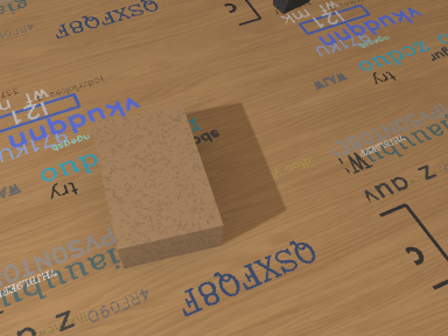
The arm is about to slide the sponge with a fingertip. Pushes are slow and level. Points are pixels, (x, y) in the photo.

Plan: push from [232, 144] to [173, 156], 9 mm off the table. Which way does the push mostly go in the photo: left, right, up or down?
left

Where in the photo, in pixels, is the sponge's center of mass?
[154, 183]

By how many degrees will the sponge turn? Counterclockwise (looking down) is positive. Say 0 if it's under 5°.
18
